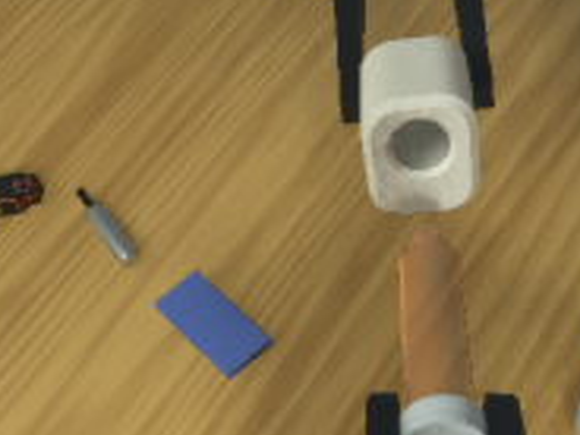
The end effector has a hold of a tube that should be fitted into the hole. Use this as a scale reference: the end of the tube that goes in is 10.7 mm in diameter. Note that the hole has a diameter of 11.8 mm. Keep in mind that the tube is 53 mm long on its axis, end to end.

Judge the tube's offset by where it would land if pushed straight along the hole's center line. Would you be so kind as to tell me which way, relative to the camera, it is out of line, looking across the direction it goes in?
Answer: Away from the camera
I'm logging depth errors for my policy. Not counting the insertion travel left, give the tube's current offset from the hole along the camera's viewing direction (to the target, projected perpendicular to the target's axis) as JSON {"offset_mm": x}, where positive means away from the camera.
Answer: {"offset_mm": 1.9}
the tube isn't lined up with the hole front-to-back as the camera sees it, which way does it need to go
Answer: forward, toward the camera
